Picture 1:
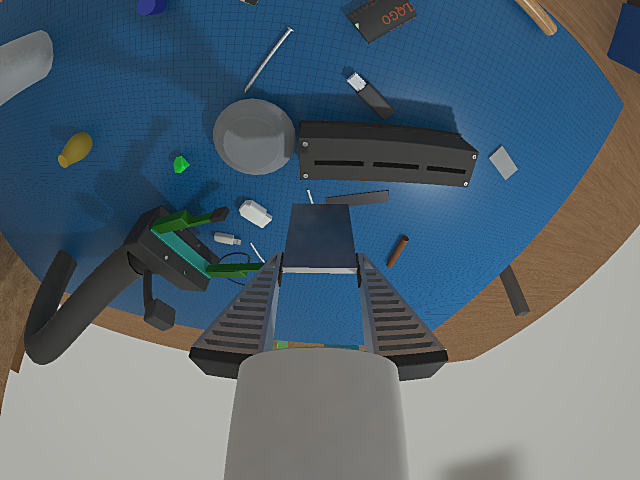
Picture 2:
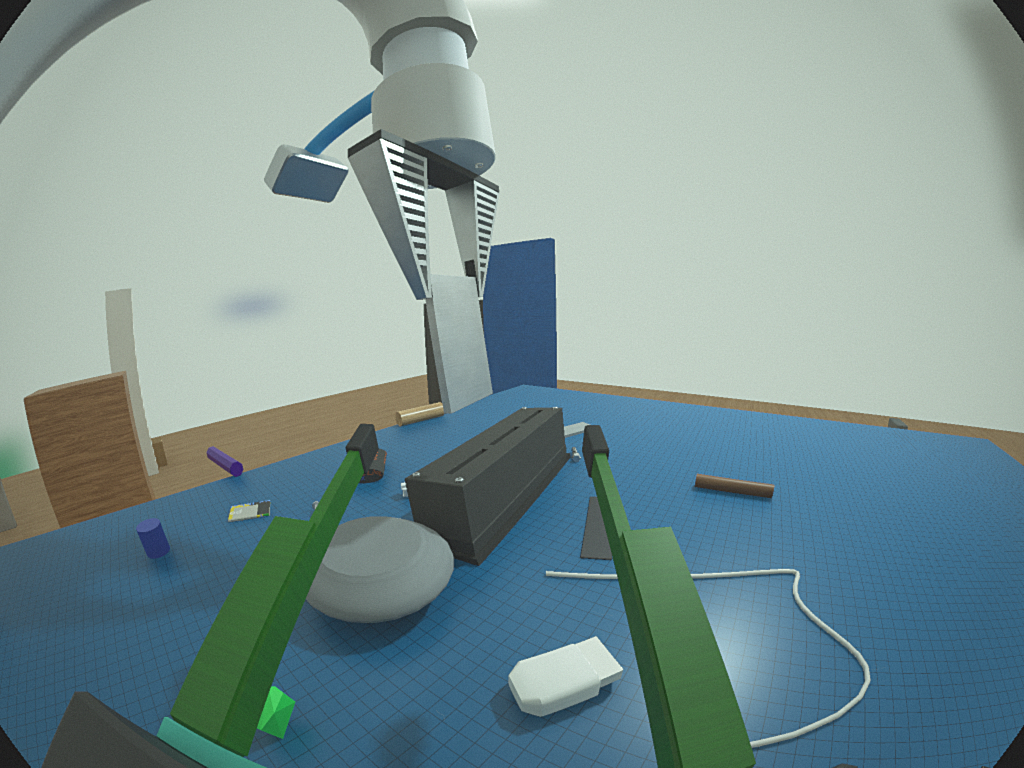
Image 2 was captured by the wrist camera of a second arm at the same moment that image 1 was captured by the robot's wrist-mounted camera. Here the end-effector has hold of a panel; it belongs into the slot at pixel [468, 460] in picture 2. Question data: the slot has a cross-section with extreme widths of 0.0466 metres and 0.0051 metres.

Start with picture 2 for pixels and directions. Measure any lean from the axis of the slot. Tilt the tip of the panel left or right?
Left
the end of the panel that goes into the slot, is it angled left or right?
right
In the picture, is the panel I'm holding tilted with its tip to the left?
No
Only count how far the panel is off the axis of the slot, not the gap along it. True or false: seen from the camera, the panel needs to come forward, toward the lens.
False
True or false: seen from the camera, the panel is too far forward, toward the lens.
True
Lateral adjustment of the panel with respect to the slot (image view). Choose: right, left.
Left
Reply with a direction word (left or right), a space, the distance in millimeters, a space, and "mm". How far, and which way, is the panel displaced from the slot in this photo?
right 6.5 mm
